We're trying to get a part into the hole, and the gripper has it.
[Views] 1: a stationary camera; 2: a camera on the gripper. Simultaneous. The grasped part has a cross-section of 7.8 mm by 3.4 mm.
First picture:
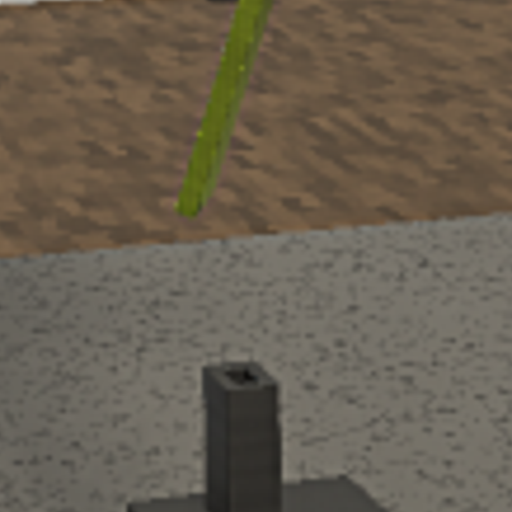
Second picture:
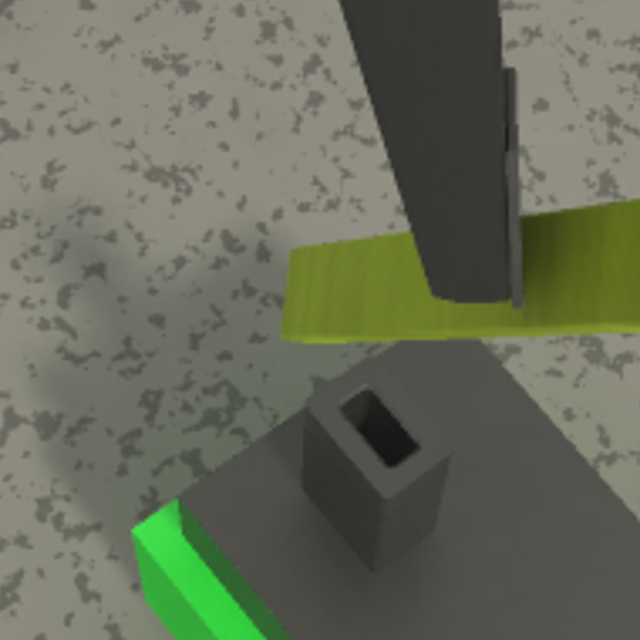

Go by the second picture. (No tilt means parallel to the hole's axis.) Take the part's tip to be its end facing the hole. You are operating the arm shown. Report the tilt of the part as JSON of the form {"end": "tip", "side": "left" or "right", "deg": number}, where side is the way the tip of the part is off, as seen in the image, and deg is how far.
{"end": "tip", "side": "left", "deg": 24}
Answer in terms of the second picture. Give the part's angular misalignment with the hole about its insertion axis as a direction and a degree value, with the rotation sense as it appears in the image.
clockwise 39 deg
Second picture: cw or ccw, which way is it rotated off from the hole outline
cw
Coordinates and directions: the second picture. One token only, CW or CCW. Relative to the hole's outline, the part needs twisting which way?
CCW
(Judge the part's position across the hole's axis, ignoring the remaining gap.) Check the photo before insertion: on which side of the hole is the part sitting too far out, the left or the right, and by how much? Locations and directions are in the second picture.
The left, 7.7 mm
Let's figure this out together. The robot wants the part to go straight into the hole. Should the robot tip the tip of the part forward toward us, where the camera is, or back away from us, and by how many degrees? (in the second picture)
Forward toward us, 22 degrees.
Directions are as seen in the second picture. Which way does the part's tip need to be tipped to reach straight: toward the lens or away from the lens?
Toward the lens, by 22°.
